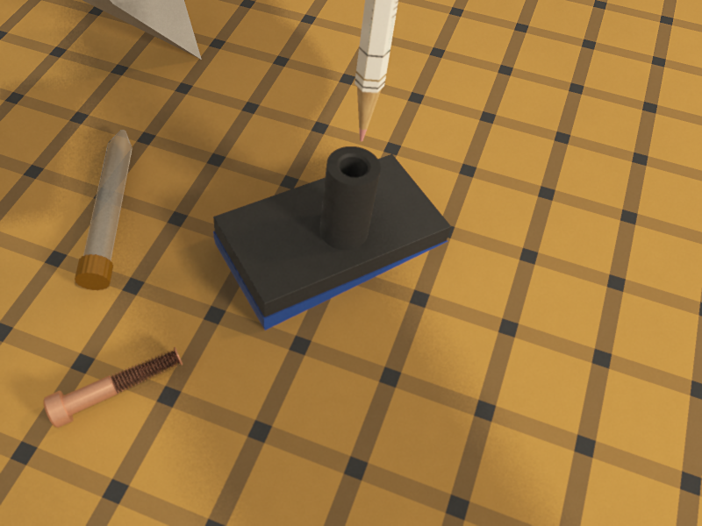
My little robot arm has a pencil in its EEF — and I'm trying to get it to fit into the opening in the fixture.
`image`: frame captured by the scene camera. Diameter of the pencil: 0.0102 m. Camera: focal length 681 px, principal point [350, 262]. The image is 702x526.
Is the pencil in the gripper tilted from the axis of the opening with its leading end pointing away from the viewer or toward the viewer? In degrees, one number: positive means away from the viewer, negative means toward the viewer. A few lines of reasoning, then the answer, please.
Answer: If it were straight, the pencil would be seen about 47° from end-on
It's seen about 52° from end-on
Its back end leans 52 - 47 = 5° away from the viewer, so its leading end points toward the viewer
Answer: -5
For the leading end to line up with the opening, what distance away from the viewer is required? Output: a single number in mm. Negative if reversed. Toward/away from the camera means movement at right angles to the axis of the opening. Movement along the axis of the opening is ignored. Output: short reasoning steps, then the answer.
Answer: Leading end at [361, 140], opening at [353, 165]
Gap along the axis ≈ 10.0 mm
Pushed straight in, it lands at [358, 159]
Its miss has a component of 6.2 px away from the viewer
Scale that way ≈ 1.88 px/mm
Offset = 6.2 / 1.88 = 3.3 mm
Answer: -3.3
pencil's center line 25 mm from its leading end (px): [369, 82]
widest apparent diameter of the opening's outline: 29 px
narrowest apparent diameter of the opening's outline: 21 px
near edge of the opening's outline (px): [352, 175]
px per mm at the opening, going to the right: 2.7
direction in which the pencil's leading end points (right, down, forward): [-0.10, 0.66, 0.74]
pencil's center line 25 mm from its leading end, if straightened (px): [369, 86]
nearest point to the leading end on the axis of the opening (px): [356, 146]
